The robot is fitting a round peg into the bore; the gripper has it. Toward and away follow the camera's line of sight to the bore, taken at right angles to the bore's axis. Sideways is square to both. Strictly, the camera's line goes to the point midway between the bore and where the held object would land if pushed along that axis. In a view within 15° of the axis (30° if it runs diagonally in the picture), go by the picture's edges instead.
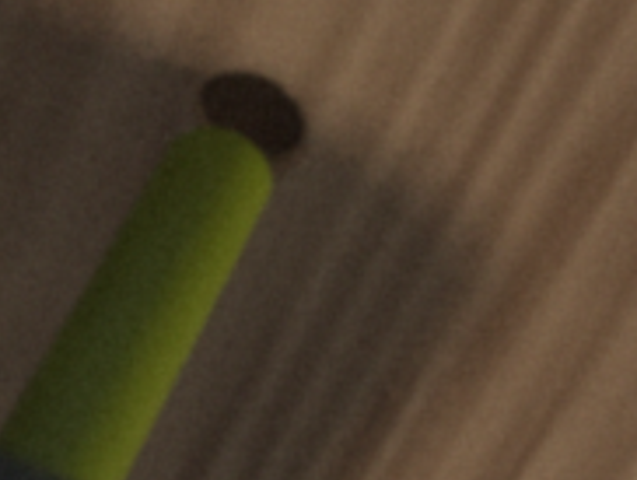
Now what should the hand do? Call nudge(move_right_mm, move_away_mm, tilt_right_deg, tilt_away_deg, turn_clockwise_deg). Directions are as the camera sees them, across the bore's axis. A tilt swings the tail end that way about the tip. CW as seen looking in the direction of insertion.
nudge(0.0, 0.0, 0, 0, 0)

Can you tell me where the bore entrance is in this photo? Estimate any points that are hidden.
(244, 125)

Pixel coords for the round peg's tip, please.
(221, 167)

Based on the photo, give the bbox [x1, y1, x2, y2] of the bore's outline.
[188, 75, 300, 173]

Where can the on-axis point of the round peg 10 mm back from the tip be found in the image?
(146, 302)

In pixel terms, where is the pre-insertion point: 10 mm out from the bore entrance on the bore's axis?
(174, 252)

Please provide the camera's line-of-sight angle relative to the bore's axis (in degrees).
33

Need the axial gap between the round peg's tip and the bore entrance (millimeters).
4

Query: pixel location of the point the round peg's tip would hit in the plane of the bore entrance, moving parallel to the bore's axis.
(244, 124)

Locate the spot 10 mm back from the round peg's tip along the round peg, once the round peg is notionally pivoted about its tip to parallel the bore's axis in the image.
(146, 302)
